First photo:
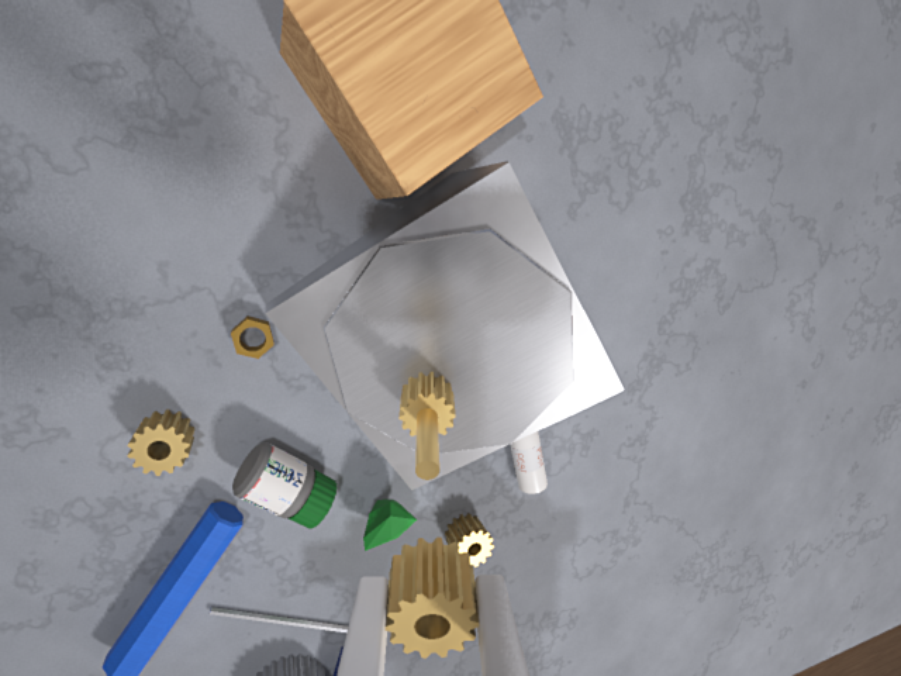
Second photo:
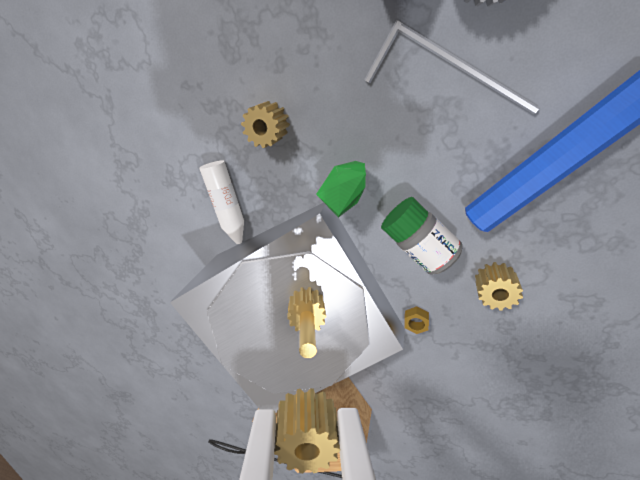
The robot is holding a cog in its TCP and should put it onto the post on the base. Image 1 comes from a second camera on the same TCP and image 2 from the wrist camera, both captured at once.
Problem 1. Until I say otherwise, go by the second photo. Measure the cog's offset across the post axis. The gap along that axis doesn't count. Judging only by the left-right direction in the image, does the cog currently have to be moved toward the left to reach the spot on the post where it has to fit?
No
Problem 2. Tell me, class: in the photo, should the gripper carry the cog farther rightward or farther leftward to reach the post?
It should carry it farther rightward.
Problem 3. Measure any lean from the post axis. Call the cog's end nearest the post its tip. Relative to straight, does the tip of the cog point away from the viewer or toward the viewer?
toward
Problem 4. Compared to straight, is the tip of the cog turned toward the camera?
Yes
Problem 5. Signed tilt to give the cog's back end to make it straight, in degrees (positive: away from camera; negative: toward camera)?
-4°
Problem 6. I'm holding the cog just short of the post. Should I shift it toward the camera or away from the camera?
I should shift it away from the camera.
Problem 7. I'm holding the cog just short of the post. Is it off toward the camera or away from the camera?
It's off toward the camera.
